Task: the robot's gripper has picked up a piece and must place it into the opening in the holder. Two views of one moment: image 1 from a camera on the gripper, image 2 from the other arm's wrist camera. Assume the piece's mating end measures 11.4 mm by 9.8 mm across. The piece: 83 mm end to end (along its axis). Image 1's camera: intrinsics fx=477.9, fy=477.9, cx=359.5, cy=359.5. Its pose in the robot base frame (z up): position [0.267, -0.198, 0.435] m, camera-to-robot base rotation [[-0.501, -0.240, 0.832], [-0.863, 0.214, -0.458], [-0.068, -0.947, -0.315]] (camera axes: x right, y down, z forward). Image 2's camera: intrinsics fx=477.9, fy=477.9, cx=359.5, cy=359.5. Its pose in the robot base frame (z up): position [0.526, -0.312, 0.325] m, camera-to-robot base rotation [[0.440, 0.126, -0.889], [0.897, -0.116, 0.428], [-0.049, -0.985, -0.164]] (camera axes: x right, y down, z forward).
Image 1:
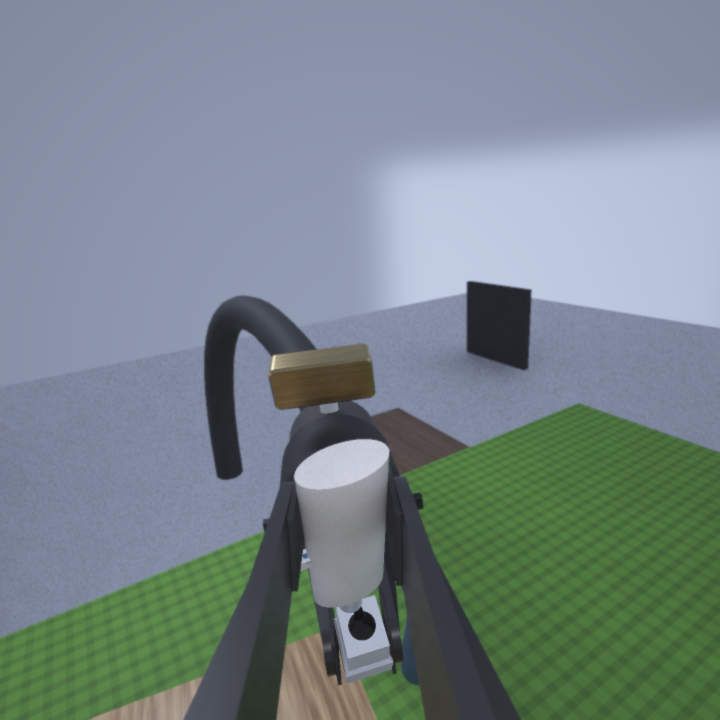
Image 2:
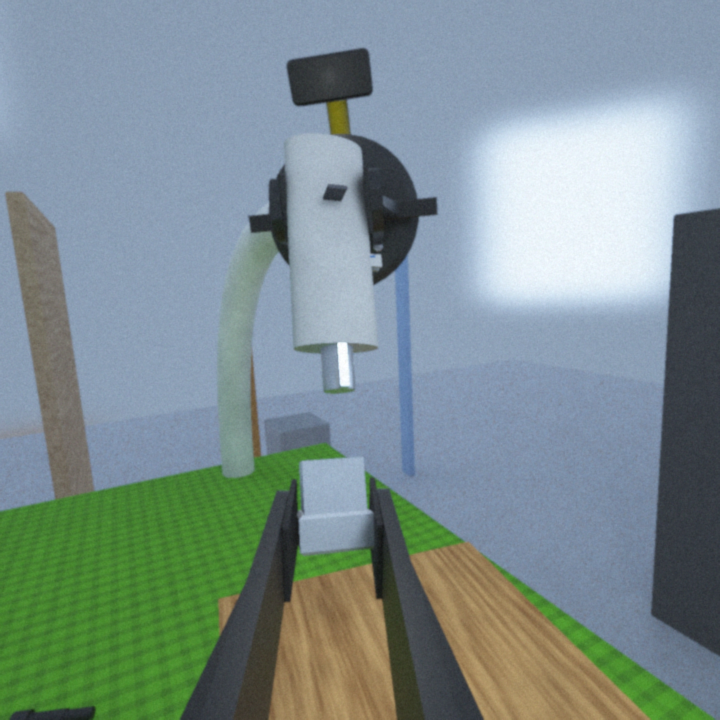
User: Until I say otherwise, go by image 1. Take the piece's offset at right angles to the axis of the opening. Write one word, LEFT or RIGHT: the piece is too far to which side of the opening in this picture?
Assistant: LEFT
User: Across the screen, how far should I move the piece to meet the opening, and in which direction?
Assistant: 4.4 mm to the right
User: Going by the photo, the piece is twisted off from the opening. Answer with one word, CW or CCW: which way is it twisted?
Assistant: CCW
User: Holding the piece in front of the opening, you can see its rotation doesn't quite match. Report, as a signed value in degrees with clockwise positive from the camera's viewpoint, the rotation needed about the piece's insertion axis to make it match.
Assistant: +7.8 degrees
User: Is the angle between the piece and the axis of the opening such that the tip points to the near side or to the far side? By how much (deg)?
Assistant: 0.0°
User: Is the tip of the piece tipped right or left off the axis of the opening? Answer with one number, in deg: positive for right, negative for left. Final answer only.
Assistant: -0.2
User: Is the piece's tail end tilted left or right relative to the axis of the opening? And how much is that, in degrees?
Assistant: 0.2° right
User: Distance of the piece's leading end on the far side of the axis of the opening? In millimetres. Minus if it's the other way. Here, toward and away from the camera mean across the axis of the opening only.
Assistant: 1.8
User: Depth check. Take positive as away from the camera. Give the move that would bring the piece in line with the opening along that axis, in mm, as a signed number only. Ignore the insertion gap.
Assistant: -1.8
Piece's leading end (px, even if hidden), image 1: (349, 599)
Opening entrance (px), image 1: (362, 625)
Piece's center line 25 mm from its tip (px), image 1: (348, 568)
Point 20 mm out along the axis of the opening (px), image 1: (361, 604)
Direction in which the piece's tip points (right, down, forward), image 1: [0.01, 0.76, 0.65]
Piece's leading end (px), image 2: (339, 391)
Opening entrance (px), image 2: (329, 459)
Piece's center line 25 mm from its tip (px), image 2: (334, 311)
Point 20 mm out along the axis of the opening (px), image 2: (325, 392)
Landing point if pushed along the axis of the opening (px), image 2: (343, 458)
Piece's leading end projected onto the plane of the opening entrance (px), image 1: (350, 621)
